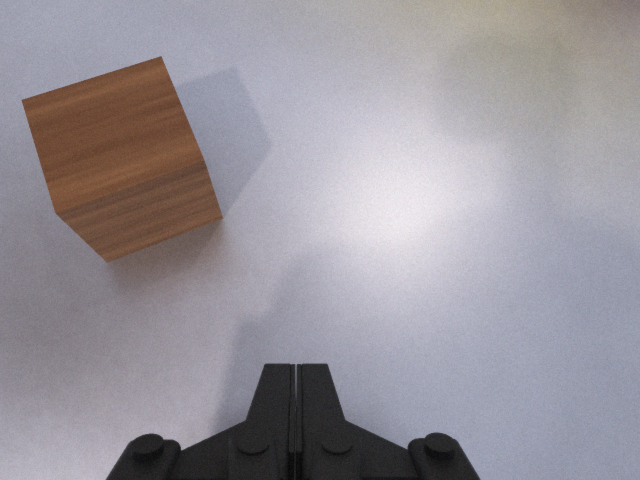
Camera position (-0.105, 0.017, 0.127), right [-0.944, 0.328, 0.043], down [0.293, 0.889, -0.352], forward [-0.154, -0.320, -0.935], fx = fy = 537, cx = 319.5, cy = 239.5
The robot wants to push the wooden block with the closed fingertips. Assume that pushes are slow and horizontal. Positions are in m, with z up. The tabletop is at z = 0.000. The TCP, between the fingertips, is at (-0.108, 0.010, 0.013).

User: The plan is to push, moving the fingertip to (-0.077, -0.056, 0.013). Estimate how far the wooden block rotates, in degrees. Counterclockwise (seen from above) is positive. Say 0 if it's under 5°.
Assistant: -38
